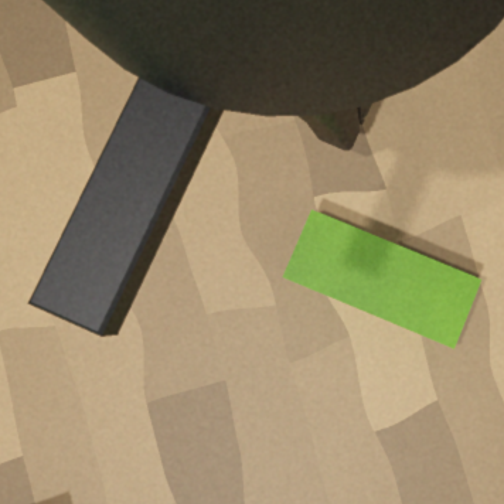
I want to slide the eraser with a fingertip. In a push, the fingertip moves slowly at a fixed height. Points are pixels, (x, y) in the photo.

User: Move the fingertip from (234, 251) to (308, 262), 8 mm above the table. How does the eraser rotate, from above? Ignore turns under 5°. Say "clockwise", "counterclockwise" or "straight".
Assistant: straight
